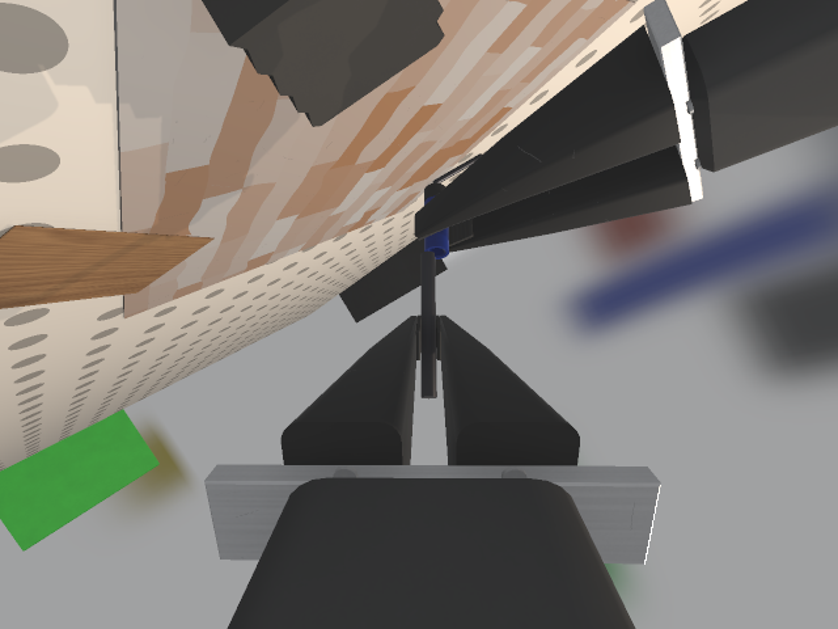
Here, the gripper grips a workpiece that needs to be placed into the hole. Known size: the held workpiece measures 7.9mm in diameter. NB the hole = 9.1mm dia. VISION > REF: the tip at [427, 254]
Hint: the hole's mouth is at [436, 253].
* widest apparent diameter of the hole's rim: 16 px
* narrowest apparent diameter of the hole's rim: 8 px
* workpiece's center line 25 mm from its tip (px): [428, 295]
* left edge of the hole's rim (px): [428, 253]
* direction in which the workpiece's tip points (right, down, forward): [0.00, -0.94, 0.34]
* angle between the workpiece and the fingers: 53.7 degrees
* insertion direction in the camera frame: [0.00, -0.93, 0.38]
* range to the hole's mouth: 21.9 cm
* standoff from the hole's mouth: 0.03 cm
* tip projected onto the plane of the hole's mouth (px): [427, 254]
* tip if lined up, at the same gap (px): [436, 253]
